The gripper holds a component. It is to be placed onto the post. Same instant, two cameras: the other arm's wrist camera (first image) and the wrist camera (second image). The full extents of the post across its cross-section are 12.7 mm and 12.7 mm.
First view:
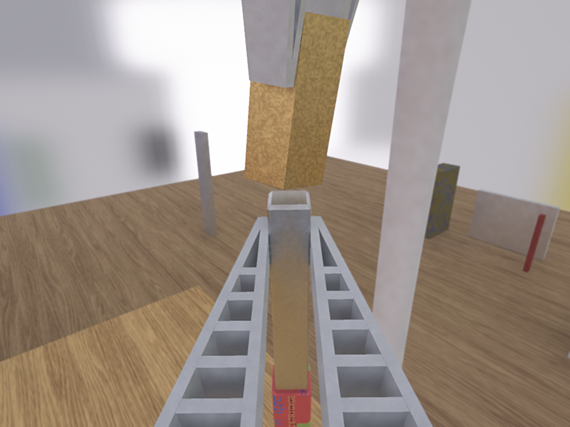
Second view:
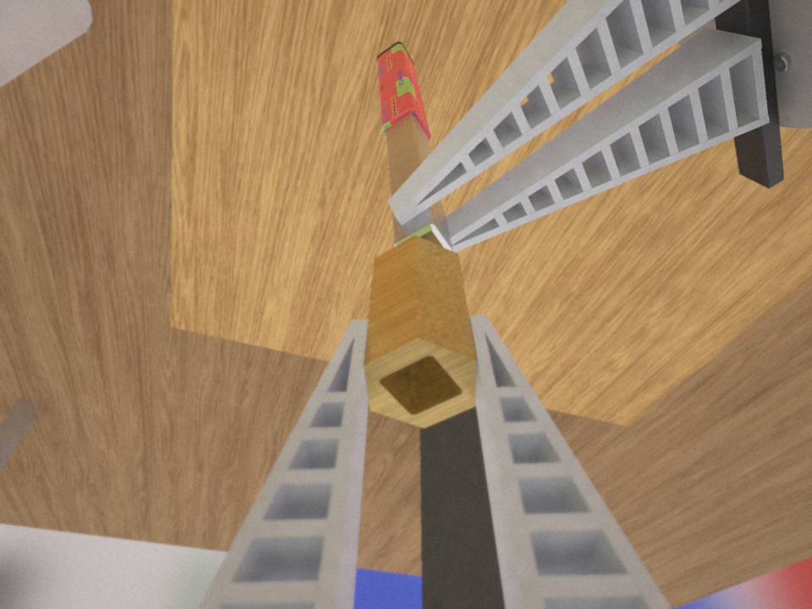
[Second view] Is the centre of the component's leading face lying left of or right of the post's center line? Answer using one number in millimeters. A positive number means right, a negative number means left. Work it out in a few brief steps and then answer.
Leading end at [417, 276], post at [424, 251]
Gap along the axis ≈ 6.1 mm
Pushed straight on, it lands at [415, 262]
Its miss has a component of 10.6 px left
Scale that way ≈ 3.54 px/mm
Offset = 10.6 / 3.54 = 3.0 mm
Final answer: -3.0
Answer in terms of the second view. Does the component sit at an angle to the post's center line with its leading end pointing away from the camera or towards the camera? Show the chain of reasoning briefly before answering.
Leading end at [417, 276]
30 mm back along its center line: [419, 347]
If it were straight, that would be at [427, 358]
The difference has a component of 10.6 px towards the camera
At about 2.91 px/mm, that's 10.6 / 2.91 = 3.6 mm
Its tail end leans asin(3.6 / 30) = 7° that way, so its leading end points away from the camera
Final answer: away
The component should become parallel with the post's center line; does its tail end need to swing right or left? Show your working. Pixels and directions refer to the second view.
Leading end at [417, 276]
30 mm back along its center line: [419, 347]
If it were straight, that would be at [427, 358]
The difference has a component of 6.2 px left
At about 4.37 px/mm, that's 6.2 / 4.37 = 1.4 mm
Its tail end leans asin(1.4 / 30) = 3° that way, so its leading end points right
Final answer: right
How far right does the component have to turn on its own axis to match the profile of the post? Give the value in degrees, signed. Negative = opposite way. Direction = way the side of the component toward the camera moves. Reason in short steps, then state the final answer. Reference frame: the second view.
Across its leading end, its midline runs from [381, 296] to [455, 254]
Matched to the post, that would run from [380, 295] to [456, 255]
So it's rolled about 1° left
Final answer: 1
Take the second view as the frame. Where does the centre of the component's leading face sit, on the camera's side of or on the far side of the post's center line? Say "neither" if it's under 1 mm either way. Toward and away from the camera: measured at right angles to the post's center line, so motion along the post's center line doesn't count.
far side
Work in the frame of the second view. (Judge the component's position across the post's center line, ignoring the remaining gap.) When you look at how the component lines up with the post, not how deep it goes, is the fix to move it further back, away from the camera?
No
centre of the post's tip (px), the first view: [288, 197]
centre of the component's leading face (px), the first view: [282, 173]
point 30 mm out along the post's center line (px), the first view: [287, 92]
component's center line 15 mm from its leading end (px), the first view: [288, 124]
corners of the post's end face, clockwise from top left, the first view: [271, 190], [305, 190], [307, 204], [270, 205]
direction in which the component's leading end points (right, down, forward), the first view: [-0.11, 0.89, 0.45]
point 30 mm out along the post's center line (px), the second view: [436, 327]
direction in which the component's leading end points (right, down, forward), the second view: [0.00, -0.59, 0.81]
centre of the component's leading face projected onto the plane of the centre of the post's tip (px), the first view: [283, 192]
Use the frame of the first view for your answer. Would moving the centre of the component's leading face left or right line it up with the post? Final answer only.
right
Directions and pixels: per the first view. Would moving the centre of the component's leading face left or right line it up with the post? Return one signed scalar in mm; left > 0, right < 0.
-1.7
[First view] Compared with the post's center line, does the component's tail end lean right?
yes
